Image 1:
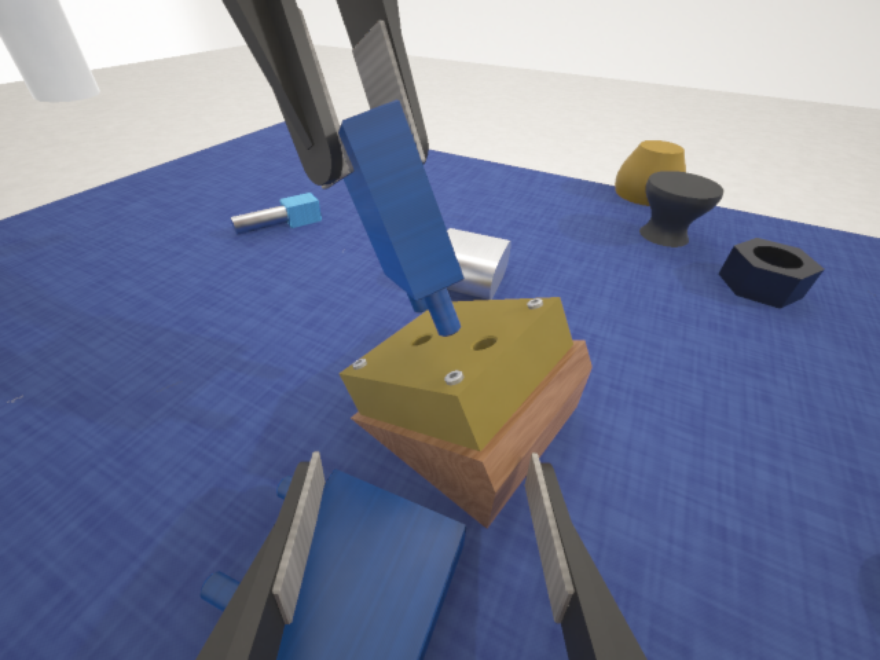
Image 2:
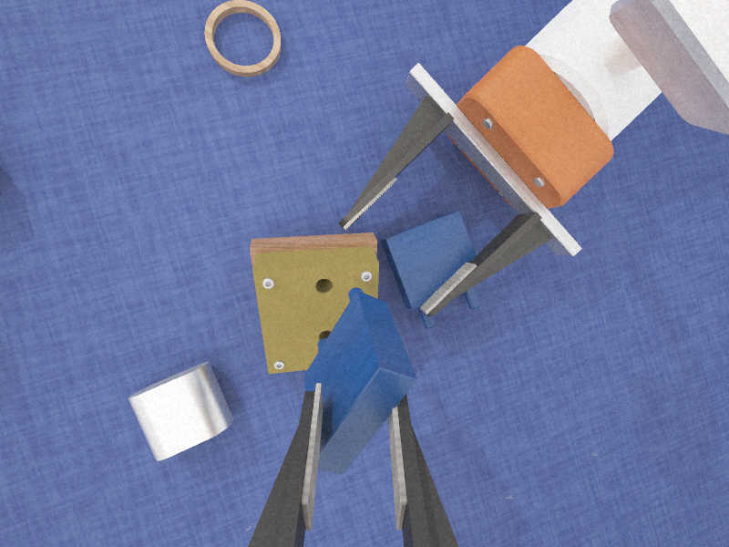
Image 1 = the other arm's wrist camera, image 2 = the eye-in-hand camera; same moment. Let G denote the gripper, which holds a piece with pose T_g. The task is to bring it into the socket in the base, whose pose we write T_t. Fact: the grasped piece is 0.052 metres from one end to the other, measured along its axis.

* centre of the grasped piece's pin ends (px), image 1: [435, 319]
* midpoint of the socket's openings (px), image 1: [450, 341]
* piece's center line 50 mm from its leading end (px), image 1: [362, 139]
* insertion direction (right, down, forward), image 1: [0.36, 0.87, 0.34]
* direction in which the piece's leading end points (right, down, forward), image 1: [0.36, 0.87, 0.34]
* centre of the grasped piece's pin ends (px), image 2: [339, 318]
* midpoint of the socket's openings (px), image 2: [325, 313]
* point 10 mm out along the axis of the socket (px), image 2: [327, 327]
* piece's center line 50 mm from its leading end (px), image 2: [358, 420]
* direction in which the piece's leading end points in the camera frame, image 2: [-0.17, -0.48, 0.86]
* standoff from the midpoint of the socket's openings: 10.4 mm
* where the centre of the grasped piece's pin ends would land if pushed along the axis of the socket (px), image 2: [337, 304]
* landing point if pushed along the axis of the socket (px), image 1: [448, 350]
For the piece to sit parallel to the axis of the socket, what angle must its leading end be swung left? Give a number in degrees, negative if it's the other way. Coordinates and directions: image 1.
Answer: 0
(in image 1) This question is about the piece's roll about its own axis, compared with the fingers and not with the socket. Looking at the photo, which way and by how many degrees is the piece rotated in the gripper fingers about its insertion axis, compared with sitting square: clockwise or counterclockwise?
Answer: clockwise, 29°
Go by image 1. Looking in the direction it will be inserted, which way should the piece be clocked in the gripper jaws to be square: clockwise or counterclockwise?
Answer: Counterclockwise
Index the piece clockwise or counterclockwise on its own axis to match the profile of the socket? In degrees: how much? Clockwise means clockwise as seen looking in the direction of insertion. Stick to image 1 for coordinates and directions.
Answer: counterclockwise, 29°
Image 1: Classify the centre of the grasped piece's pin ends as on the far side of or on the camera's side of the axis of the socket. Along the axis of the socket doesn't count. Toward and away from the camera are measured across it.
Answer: camera's side
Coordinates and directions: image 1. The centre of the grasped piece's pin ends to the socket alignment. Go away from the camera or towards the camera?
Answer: away
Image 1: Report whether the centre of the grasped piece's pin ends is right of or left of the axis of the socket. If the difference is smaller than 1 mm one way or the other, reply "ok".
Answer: left
